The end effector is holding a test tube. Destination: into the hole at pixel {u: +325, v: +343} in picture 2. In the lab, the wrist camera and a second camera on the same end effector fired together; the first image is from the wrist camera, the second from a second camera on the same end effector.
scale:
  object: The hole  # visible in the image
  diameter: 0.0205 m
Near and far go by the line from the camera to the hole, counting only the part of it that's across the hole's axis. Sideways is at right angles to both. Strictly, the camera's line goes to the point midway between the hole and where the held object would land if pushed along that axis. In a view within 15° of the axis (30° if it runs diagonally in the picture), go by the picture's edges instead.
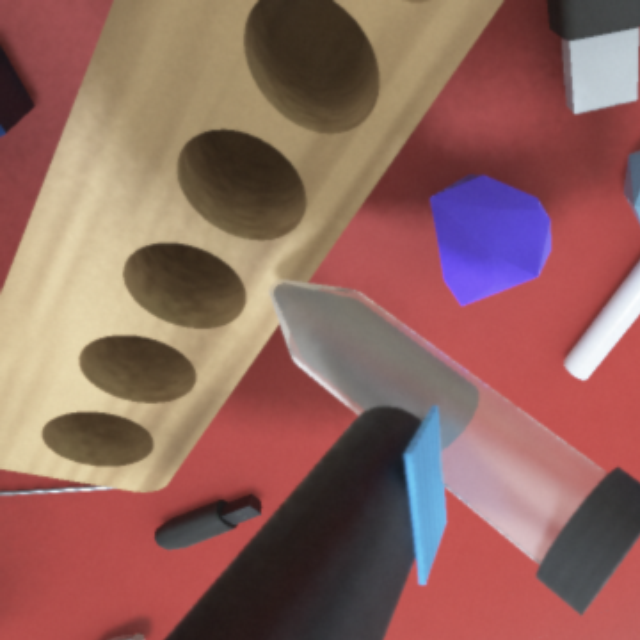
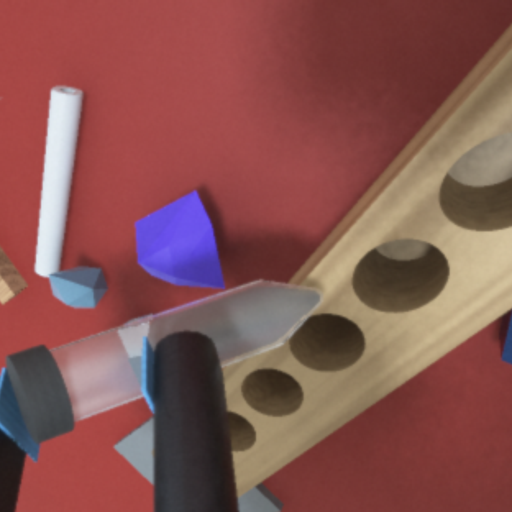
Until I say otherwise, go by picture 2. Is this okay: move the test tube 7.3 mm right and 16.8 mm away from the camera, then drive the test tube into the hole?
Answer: No. Tilt the test tube's tail end 34° right and 8° towards the camera, pivoting on its tip. Then make that move, and slide it straight in.
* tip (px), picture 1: (280, 289)
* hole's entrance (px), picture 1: (245, 189)
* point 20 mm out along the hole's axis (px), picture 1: (235, 240)
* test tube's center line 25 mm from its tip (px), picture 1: (360, 351)
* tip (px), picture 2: (316, 296)
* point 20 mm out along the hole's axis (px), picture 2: (311, 377)
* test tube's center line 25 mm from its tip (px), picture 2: (241, 322)
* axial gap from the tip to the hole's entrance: 5.8 mm
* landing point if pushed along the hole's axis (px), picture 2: (320, 288)
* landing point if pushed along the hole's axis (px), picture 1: (281, 275)
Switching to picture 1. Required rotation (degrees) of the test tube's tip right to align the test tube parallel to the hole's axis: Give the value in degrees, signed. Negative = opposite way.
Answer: +34
